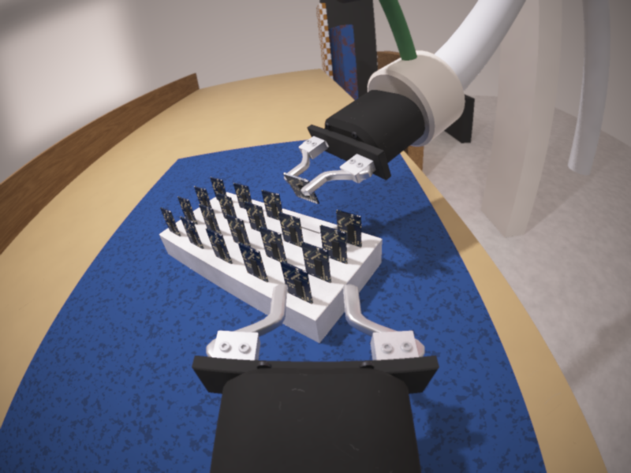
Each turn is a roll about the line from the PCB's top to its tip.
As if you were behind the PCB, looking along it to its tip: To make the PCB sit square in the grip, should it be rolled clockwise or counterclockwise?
Clockwise
